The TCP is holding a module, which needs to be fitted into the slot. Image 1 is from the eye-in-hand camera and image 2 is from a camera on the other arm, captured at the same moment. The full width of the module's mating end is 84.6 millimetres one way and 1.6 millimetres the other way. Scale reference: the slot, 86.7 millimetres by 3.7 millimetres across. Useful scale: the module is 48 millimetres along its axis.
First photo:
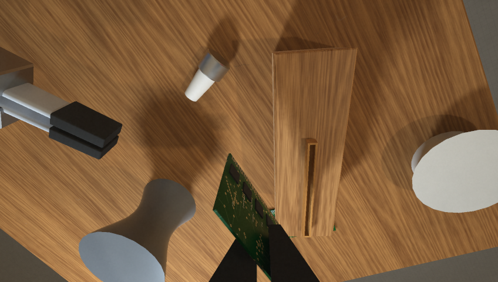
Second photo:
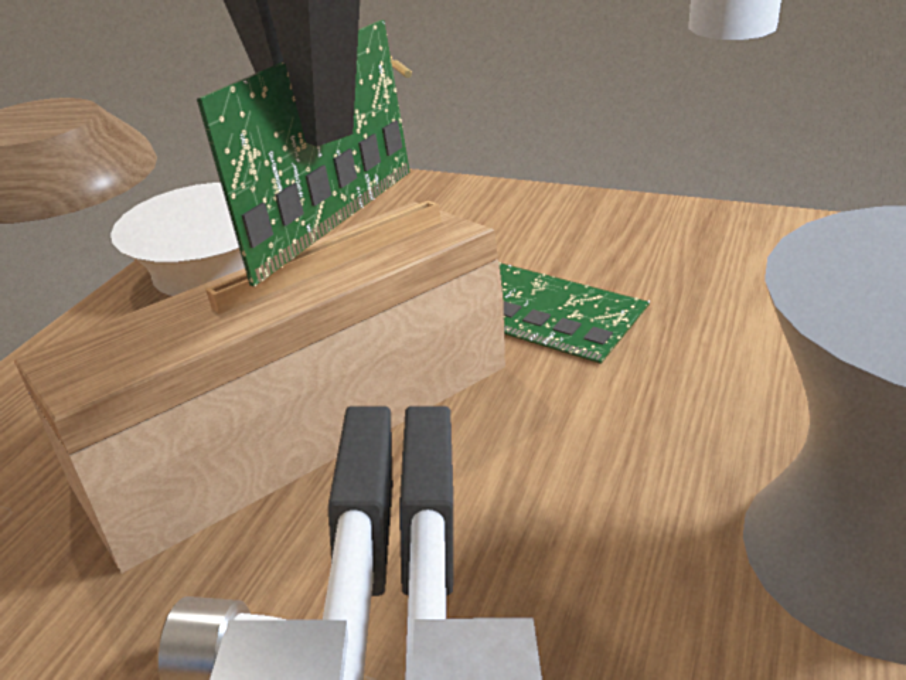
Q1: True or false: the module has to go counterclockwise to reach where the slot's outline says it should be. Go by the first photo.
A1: False.

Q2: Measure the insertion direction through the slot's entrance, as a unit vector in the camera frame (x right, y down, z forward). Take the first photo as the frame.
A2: [0.04, -0.41, 0.91]

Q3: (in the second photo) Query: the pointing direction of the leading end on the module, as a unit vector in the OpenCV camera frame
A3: [0.14, 0.86, 0.49]

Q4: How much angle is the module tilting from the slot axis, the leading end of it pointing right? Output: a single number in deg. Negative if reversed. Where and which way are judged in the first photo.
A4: 0

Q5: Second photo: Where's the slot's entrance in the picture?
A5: [329, 243]

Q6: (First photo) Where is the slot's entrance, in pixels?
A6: [309, 195]

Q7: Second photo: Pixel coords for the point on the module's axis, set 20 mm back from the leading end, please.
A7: [325, 156]

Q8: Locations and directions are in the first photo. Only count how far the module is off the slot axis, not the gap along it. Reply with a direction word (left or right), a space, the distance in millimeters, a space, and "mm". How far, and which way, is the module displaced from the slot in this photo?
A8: left 33.8 mm

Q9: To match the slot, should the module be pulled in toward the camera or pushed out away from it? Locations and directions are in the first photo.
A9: Pushed out

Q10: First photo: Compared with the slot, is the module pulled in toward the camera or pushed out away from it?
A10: Pulled in

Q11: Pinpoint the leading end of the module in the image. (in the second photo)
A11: [340, 222]

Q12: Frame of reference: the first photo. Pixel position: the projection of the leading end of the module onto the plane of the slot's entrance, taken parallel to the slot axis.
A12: [262, 183]

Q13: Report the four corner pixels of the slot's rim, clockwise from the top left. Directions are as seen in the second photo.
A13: [212, 288], [426, 202], [432, 204], [216, 291]

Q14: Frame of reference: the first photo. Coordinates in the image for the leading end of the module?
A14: [262, 201]

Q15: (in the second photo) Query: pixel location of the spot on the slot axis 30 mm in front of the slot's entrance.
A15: [310, 159]

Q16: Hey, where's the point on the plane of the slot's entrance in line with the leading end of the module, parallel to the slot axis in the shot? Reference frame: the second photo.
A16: [353, 285]

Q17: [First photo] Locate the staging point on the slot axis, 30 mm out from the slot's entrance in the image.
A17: [319, 225]

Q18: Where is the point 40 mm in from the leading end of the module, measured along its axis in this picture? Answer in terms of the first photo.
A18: [264, 255]

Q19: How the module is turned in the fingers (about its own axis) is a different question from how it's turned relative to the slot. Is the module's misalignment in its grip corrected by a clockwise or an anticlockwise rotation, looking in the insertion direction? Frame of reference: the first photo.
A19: Clockwise

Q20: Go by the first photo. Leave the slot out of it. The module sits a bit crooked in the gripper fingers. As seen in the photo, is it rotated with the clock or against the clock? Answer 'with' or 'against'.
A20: against
